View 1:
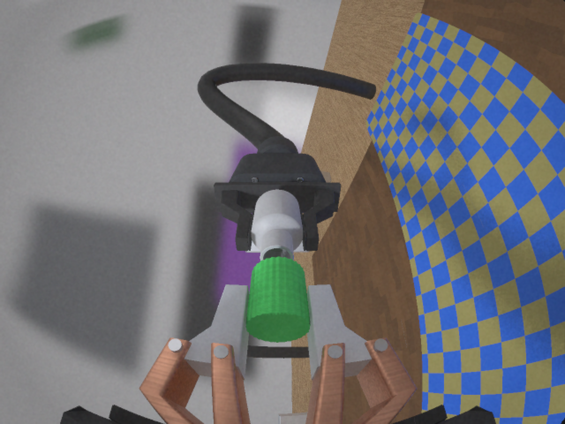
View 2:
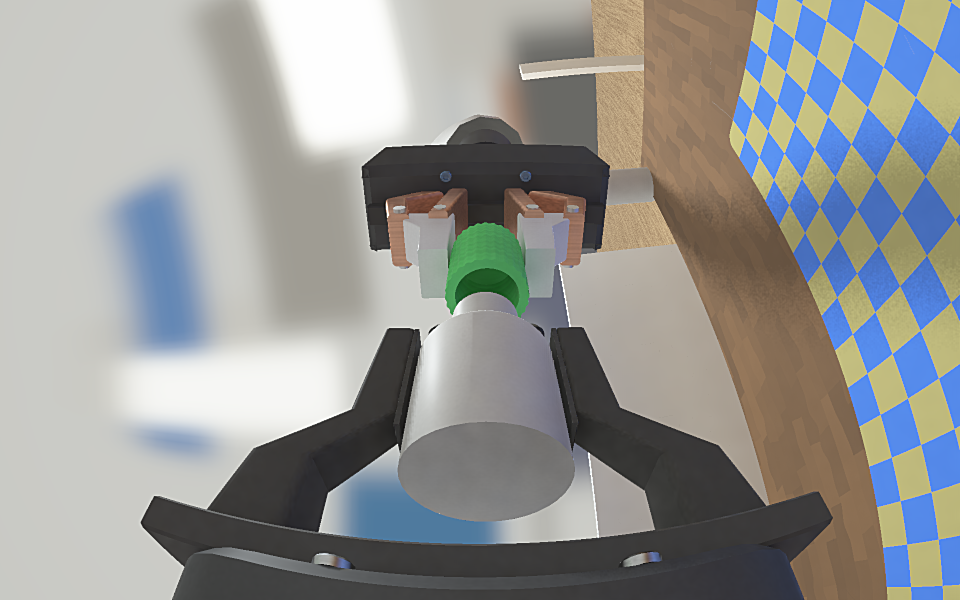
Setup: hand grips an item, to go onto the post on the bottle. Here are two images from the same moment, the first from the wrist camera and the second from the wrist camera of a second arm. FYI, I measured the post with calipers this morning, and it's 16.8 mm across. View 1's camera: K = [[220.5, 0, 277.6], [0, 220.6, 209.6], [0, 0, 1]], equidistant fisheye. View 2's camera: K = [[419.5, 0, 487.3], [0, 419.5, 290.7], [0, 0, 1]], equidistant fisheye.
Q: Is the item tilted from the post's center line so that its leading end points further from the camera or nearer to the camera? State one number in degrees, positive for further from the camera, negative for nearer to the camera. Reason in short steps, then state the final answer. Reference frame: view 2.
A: Leading end at (487, 296)
20 mm back along its center line: (486, 265)
If it were straight, that would be at (486, 265)
The difference has a component of 0.2 px nearer to the camera
At about 2.78 px/mm, that's 0.2 / 2.78 = 0.1 mm
Its tail end leans asin(0.1 / 20) = 0° that way
Answer: 0

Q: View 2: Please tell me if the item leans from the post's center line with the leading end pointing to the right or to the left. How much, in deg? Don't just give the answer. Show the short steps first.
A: Leading end at (487, 296)
20 mm back along its center line: (486, 265)
If it were straight, that would be at (486, 265)
The difference has a component of 0.0 px to the left
At about 3.1 px/mm, that's 0.0 / 3.1 = 0.0 mm
Its tail end leans asin(0.0 / 20) = 0° that way
Answer: 0 degrees
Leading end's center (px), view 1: (278, 275)
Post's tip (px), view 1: (277, 258)
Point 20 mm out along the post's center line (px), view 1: (276, 289)
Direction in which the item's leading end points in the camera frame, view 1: [0.00, -0.50, 0.86]
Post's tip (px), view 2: (485, 319)
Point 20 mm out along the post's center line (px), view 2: (485, 282)
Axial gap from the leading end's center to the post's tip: 12.0 mm
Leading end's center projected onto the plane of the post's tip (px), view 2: (487, 320)
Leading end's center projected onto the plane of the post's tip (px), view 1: (278, 258)
